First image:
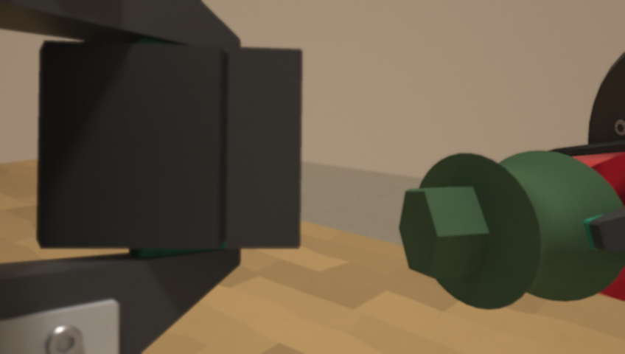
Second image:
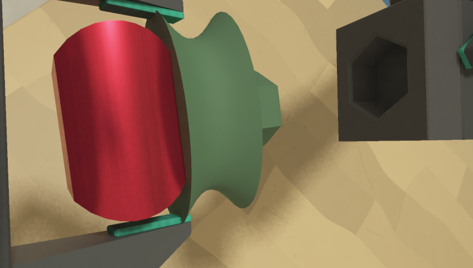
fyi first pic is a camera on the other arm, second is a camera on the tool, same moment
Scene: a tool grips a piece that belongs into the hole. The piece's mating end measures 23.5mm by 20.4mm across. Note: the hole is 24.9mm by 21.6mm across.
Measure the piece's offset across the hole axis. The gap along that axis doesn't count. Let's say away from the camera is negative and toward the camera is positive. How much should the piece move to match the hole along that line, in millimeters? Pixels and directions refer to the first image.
+9.0 mm
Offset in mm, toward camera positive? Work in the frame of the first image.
-9.0 mm
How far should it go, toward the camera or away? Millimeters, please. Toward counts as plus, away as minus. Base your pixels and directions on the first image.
+9.0 mm
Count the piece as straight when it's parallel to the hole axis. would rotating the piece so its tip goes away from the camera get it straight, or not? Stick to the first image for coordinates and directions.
yes
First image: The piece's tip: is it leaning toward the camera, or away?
toward
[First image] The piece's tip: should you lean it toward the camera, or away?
away
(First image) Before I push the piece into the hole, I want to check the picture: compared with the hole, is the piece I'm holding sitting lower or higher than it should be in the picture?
lower
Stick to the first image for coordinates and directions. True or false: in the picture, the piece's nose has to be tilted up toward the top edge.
True
